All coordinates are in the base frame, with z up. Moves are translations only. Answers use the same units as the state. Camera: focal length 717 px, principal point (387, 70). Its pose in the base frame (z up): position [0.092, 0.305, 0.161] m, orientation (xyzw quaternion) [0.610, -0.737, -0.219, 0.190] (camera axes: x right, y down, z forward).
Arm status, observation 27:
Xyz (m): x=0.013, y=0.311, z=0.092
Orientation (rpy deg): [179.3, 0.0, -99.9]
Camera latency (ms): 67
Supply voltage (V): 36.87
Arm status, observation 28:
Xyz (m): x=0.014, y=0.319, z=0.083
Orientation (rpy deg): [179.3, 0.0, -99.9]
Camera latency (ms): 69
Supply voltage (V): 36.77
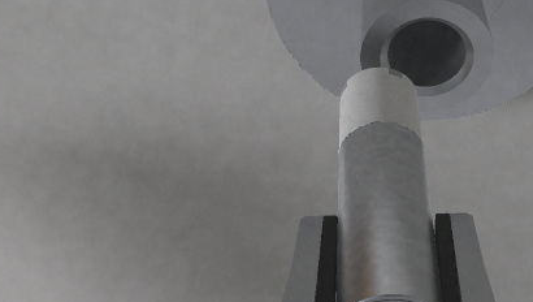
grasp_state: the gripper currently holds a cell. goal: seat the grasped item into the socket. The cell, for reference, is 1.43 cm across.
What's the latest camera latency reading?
69 ms
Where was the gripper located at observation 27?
x=0.013, y=0.311, z=0.092
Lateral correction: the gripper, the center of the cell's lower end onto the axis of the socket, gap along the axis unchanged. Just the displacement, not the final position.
x=0.002, y=-0.010, z=0.000
